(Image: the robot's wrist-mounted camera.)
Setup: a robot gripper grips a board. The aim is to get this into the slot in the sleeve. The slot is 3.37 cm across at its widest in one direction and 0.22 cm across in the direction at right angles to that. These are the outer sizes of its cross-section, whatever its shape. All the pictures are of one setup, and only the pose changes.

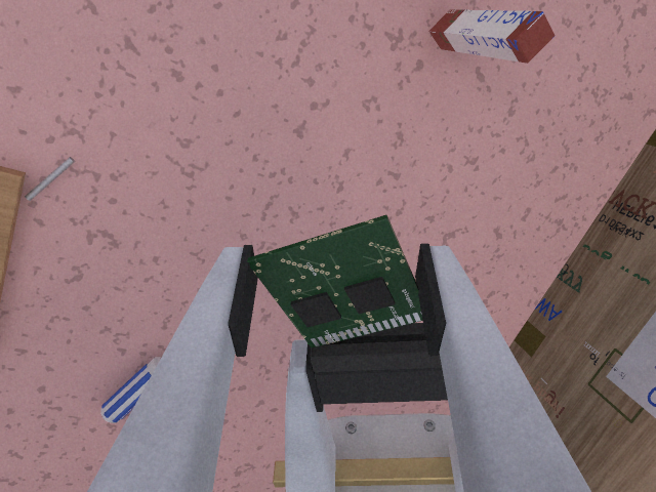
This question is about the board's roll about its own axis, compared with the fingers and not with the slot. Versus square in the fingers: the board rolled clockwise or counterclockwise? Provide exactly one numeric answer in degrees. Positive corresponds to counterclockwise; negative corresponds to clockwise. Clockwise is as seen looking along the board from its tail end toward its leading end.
0
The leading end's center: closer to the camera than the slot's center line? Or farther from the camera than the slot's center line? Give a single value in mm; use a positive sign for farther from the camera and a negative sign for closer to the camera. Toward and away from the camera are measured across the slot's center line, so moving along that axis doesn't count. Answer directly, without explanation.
-1.0
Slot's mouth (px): (387, 338)
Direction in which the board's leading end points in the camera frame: [0.38, 0.68, 0.63]

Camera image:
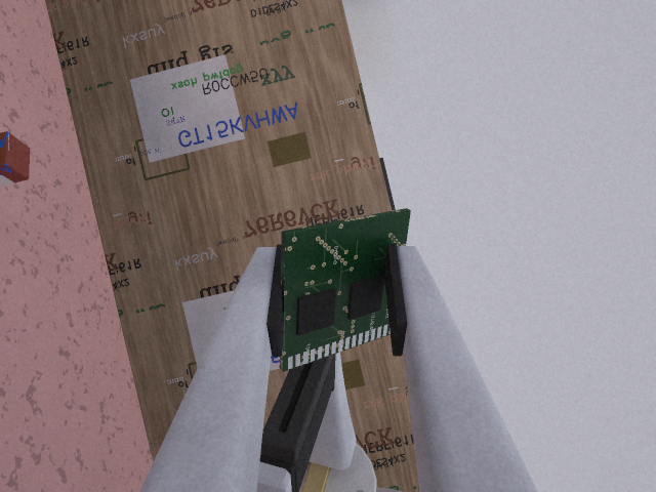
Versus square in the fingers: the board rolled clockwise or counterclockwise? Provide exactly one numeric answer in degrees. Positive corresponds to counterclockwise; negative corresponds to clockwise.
32
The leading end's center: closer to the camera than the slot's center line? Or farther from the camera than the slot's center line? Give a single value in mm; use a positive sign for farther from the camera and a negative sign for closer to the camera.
-9.2
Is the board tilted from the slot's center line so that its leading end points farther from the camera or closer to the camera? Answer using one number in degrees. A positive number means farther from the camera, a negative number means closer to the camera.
-11
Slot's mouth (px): (301, 382)
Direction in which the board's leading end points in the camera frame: [-0.06, 0.90, 0.43]

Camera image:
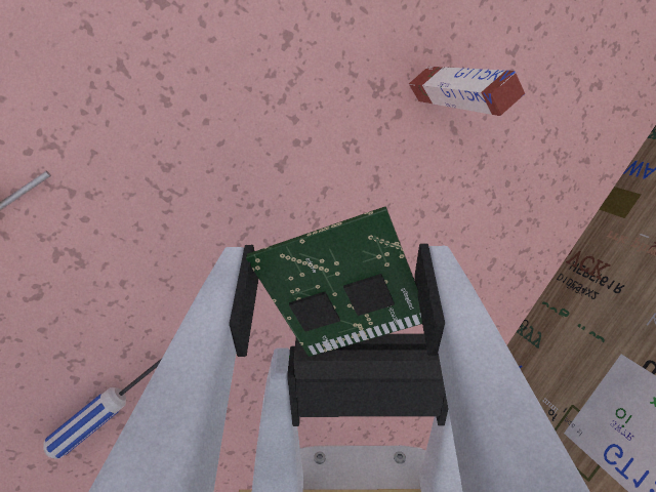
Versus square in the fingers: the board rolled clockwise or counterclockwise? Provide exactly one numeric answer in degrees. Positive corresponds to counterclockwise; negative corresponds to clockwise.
1
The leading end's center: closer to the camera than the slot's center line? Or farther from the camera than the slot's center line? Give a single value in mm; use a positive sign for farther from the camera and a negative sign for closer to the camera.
-3.1
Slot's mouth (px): (371, 346)
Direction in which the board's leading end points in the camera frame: [0.37, 0.75, 0.55]

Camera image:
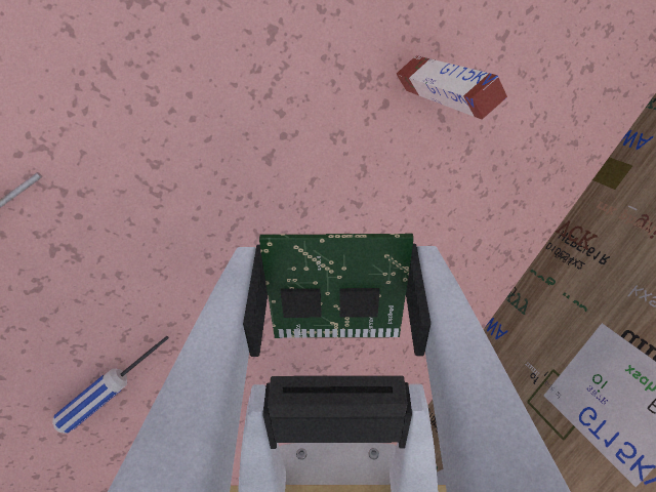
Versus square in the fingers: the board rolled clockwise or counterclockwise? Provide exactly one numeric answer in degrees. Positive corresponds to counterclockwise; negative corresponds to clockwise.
0
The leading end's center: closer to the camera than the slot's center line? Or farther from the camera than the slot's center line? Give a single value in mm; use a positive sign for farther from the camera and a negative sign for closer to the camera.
0.0
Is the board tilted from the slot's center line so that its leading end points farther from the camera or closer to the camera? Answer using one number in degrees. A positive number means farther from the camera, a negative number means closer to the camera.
0
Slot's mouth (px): (337, 389)
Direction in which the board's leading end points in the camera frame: [0.01, 0.73, 0.68]

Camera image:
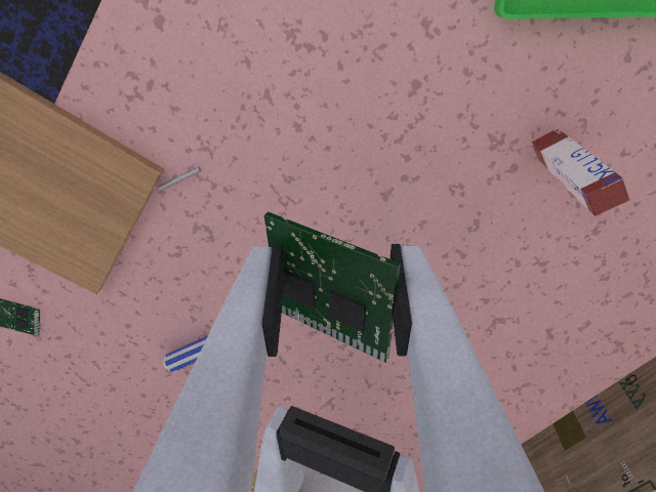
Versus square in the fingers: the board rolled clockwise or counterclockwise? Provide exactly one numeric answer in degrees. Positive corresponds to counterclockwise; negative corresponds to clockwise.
-30
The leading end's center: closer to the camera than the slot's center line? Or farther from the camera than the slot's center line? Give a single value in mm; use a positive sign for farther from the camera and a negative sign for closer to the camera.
-2.0
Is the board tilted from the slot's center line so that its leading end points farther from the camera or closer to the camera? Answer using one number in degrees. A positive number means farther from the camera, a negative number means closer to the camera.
1
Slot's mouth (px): (336, 437)
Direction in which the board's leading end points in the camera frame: [0.01, 0.71, 0.70]

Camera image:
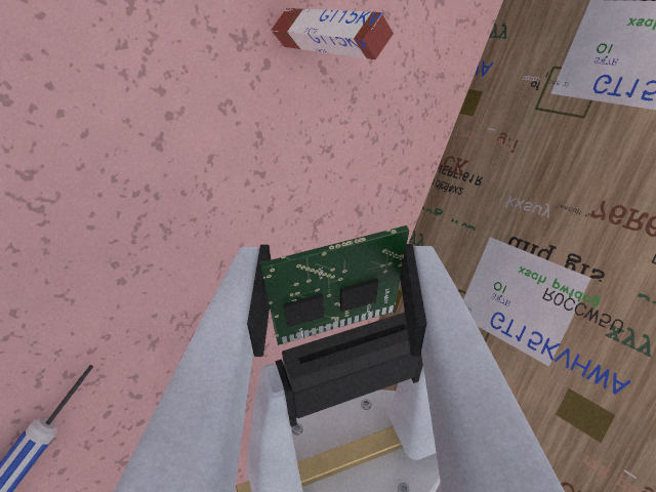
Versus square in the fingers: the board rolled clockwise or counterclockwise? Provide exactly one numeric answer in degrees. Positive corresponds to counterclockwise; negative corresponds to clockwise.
18
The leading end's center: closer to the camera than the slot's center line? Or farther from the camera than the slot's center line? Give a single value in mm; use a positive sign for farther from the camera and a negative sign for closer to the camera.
-2.5
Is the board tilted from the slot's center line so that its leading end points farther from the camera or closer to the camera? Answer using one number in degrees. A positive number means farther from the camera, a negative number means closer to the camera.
6
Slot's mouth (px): (354, 343)
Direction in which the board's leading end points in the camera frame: [0.01, 0.61, 0.79]

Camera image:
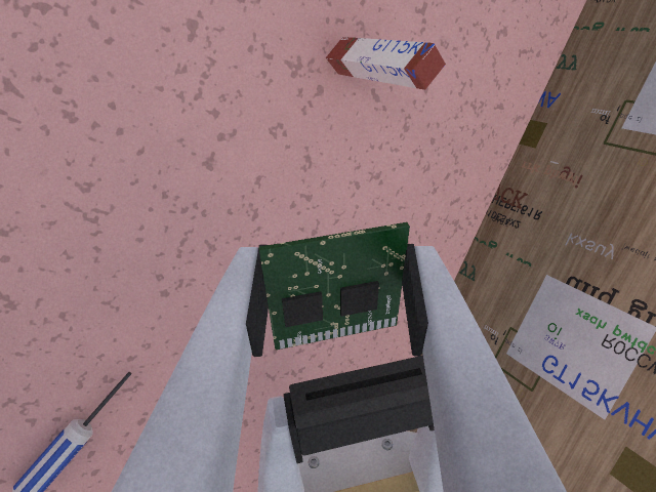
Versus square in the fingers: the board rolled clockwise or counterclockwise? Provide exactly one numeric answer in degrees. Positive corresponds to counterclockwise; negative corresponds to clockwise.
14
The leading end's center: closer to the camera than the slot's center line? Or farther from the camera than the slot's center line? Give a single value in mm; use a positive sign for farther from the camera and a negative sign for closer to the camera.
4.8
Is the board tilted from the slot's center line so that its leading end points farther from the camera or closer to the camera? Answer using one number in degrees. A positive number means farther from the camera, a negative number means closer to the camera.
0
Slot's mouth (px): (364, 383)
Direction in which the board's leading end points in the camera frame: [0.01, 0.73, 0.68]

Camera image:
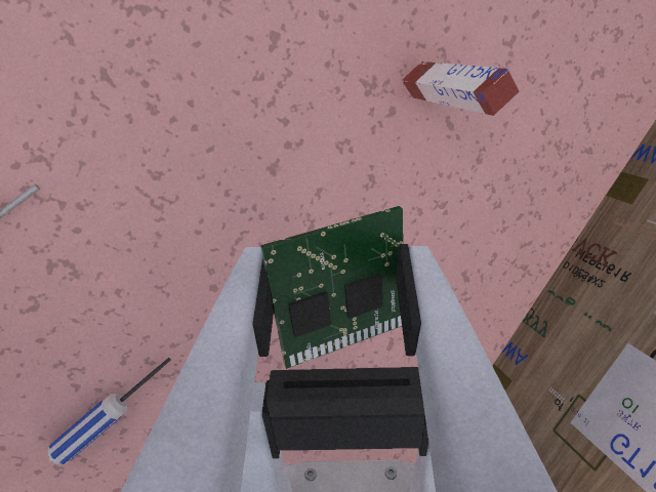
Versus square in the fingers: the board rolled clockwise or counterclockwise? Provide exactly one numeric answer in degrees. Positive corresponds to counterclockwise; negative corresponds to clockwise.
23
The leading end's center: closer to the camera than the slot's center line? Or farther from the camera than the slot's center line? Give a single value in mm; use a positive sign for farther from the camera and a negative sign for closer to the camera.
3.8
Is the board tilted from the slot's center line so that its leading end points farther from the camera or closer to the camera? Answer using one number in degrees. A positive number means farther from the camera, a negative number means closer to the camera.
-6
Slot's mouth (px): (346, 383)
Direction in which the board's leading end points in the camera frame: [0.08, 0.84, 0.54]
